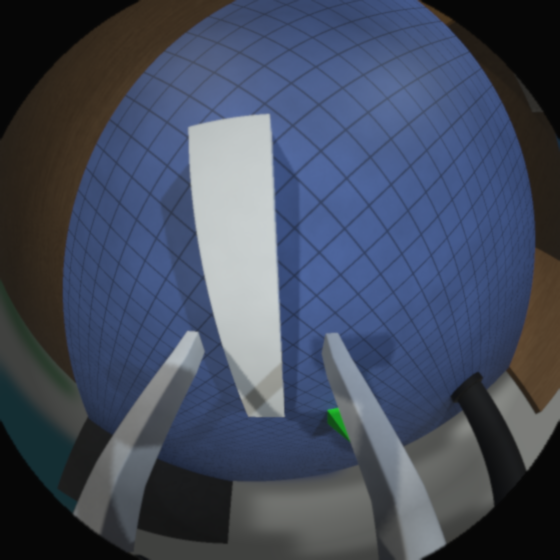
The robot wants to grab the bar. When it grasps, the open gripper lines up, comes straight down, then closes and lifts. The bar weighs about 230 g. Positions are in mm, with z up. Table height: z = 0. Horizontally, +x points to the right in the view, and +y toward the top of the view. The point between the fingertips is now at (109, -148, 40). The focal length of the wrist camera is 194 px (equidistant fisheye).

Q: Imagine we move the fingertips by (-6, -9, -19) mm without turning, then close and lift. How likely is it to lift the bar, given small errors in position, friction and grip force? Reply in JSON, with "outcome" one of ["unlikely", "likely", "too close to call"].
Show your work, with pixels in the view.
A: Open fingertips: (204, 332) and (307, 334)
Their height above the table: 21 mm
Way in: clear.
The fingers overlap it by 9 mm from their tips.
Width at the pads: 37 mm
Once gripped, the pads press on it head-on.
Weight: about 230 g
Center of mass: (252, 321), 5 mm horizontally from the middle of where it's gripped
The pads can hold that.
Answer: {"outcome": "likely"}

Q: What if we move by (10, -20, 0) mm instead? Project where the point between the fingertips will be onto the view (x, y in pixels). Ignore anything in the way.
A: (278, 368)

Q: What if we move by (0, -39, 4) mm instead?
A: (264, 388)

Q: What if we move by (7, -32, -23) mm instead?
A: (274, 354)
